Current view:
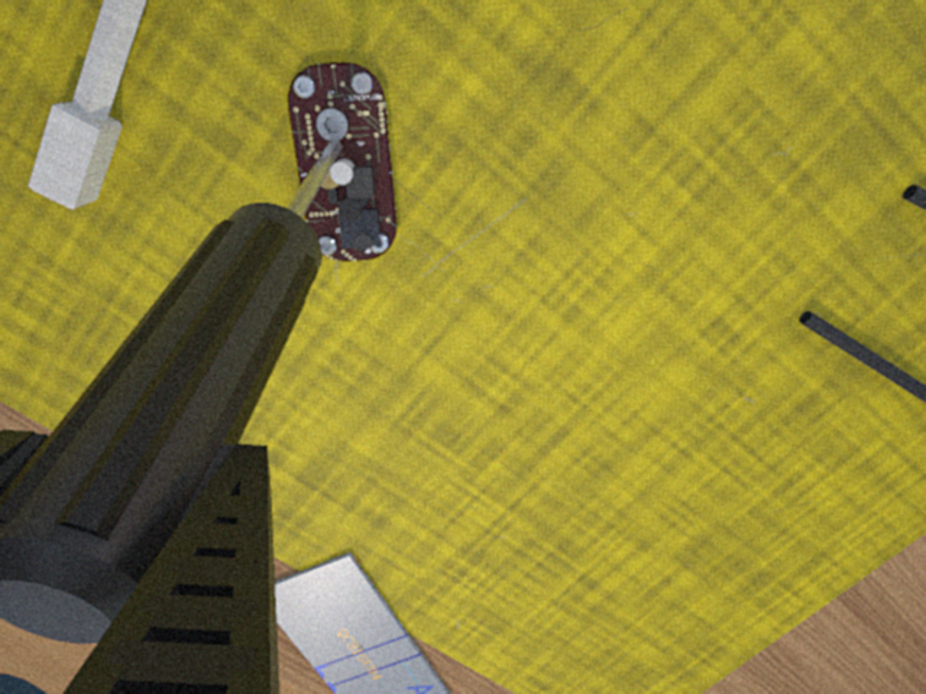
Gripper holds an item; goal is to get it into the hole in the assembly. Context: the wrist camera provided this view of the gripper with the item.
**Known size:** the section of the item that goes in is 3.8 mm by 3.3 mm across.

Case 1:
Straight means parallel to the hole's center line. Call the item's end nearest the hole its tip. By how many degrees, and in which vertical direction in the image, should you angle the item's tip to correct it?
16° down

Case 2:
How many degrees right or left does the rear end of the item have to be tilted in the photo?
6° right.

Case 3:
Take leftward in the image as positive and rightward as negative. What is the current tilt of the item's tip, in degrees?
-6°

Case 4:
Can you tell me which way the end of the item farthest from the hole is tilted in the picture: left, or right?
Left

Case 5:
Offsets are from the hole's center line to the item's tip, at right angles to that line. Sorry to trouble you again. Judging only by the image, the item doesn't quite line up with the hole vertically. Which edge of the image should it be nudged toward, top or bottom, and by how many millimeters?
Top, 5.1 mm

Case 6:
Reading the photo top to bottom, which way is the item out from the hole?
Toward the bottom

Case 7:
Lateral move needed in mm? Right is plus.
-0.7 mm
